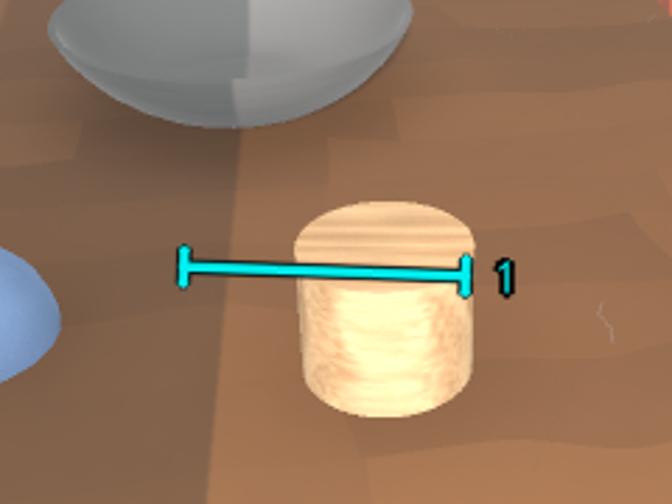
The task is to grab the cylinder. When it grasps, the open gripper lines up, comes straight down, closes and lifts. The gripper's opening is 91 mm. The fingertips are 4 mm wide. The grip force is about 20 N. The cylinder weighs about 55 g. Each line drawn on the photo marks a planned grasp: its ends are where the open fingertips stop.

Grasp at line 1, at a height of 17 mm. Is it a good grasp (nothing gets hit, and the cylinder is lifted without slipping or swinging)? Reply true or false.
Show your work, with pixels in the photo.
Open fingertips: (183, 266) and (465, 276)
Way in: clear.
The fingers overlap it by 26 mm from their tips.
They only catch its edge, so the first finger pushes it aside.
Answer: false
